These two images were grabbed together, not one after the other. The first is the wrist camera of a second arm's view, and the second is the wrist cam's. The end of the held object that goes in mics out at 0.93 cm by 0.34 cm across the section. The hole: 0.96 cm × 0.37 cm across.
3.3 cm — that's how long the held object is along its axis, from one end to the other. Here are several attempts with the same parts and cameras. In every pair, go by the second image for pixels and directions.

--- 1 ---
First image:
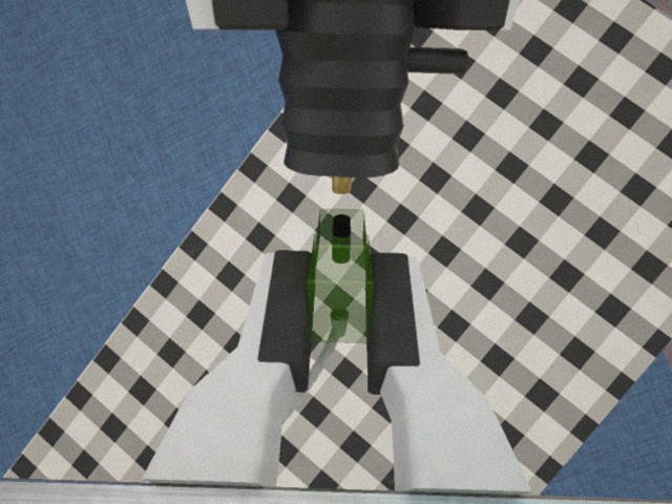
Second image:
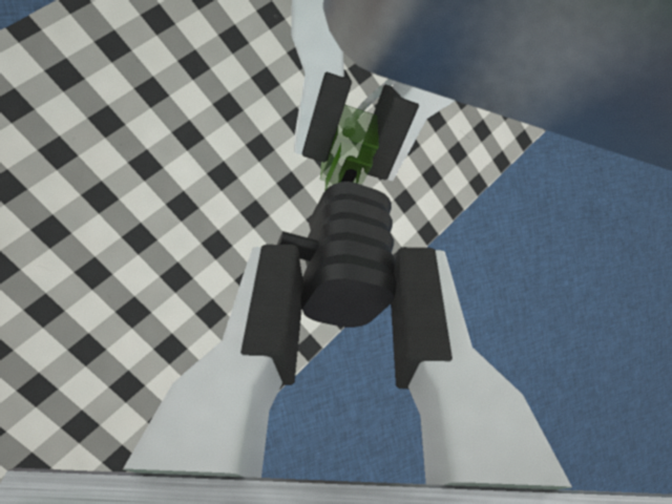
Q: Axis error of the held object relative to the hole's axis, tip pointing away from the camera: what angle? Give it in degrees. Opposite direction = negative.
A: 0
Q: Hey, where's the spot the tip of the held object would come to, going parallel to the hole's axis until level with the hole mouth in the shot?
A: (349, 177)

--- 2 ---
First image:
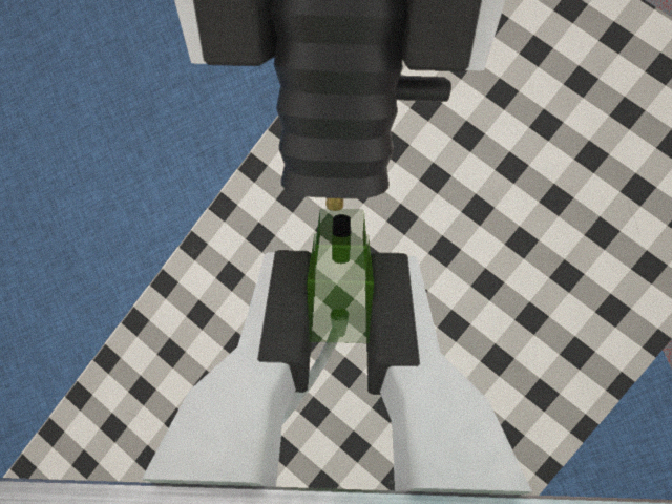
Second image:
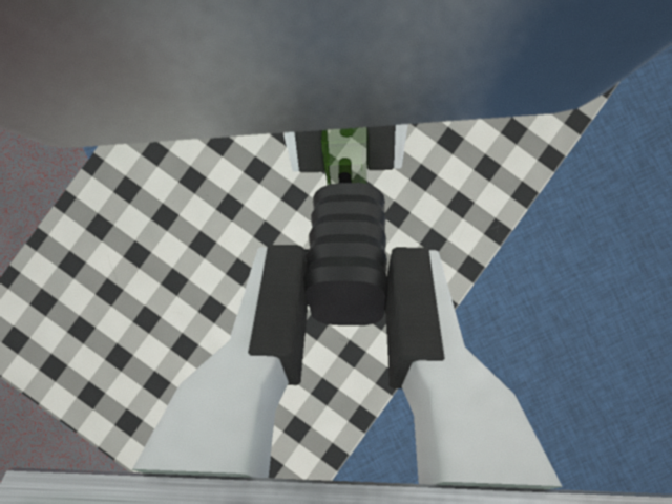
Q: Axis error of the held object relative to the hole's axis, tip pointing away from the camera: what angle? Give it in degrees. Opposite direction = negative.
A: +1
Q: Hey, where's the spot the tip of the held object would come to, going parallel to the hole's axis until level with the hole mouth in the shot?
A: (350, 185)

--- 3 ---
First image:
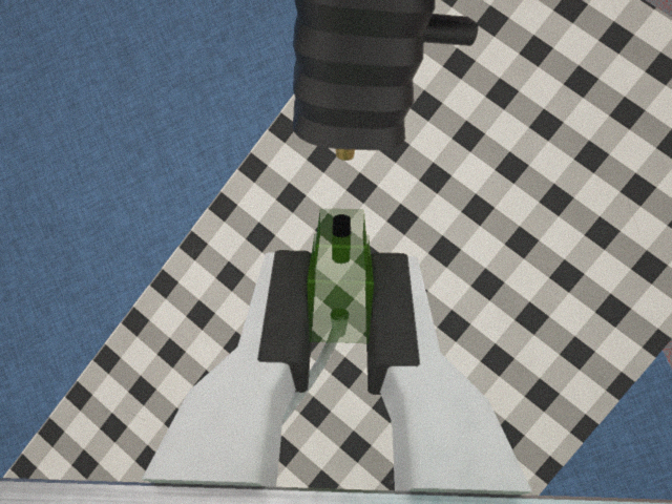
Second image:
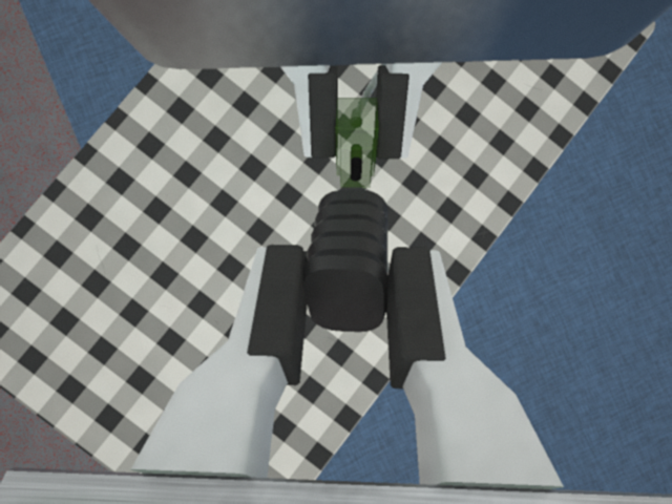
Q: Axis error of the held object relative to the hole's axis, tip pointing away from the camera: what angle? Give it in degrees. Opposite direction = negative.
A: +10
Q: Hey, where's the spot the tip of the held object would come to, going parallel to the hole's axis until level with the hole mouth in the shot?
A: (355, 178)

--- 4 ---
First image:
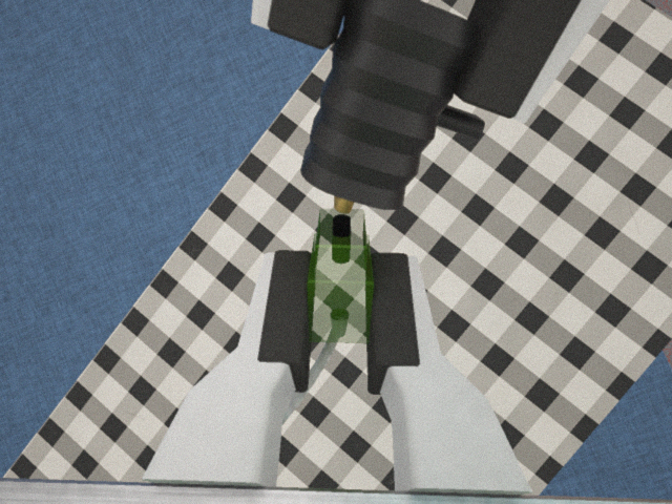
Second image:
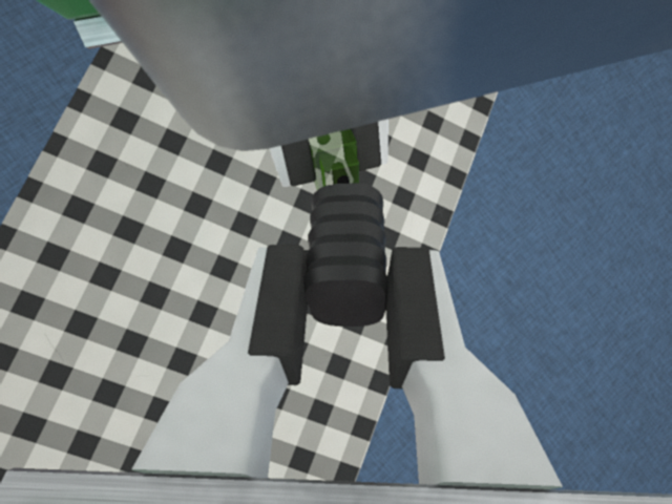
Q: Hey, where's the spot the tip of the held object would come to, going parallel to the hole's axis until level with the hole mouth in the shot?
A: (343, 188)

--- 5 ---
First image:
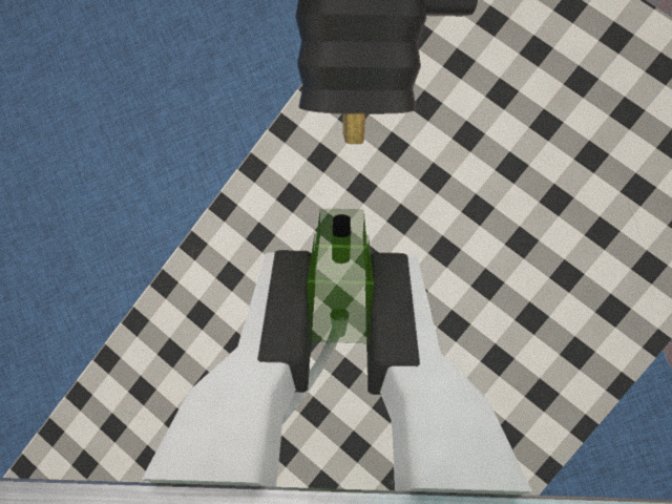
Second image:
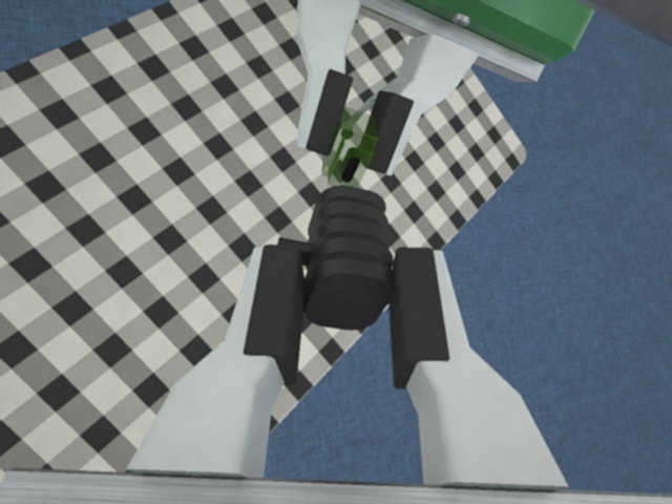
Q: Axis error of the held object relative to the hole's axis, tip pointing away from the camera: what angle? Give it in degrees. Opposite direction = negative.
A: -3
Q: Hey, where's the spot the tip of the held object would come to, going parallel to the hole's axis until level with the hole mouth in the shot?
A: (343, 174)
